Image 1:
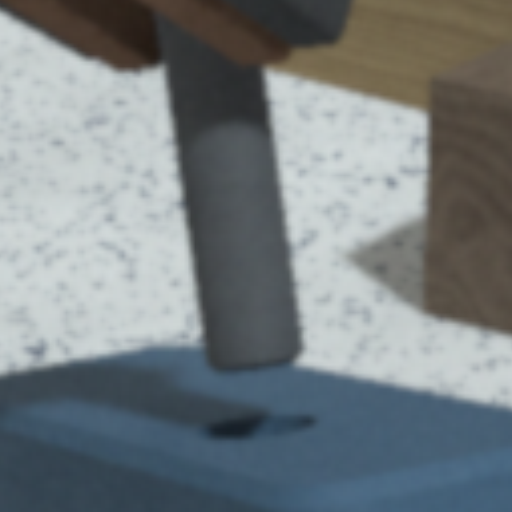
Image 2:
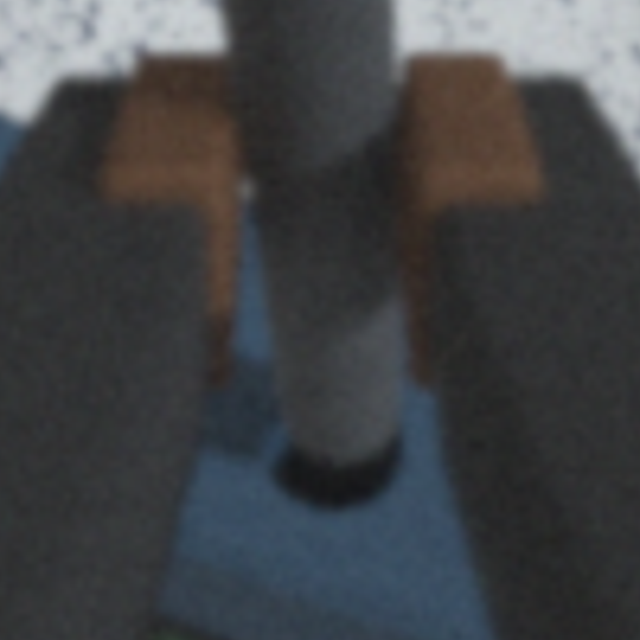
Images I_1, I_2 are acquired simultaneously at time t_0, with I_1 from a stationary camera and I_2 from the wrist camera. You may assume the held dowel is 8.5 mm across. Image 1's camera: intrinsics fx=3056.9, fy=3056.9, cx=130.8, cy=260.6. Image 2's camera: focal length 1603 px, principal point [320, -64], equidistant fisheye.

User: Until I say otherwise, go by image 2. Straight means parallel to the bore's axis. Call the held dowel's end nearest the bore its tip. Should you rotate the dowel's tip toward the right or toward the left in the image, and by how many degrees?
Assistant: Toward the left, 3°
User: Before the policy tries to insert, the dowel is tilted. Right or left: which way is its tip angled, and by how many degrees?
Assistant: Right, 3 degrees
